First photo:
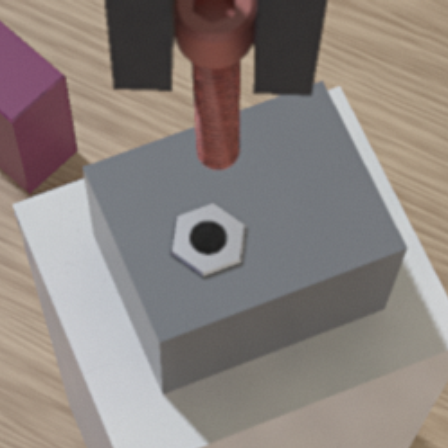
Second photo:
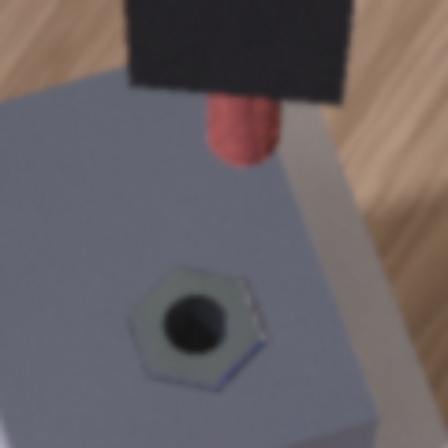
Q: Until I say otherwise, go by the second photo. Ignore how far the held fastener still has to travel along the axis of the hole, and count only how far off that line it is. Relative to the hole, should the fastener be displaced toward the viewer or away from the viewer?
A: Toward the viewer

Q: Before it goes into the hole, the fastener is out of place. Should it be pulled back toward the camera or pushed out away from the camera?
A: Pulled back

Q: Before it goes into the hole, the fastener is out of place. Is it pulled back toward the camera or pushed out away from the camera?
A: Pushed out

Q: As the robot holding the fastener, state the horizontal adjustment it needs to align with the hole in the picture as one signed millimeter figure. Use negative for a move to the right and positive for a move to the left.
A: +4.0 mm

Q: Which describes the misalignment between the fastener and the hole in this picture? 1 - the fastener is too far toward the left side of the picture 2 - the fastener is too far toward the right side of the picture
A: 2

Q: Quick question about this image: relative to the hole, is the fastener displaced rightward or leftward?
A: It's displaced rightward.
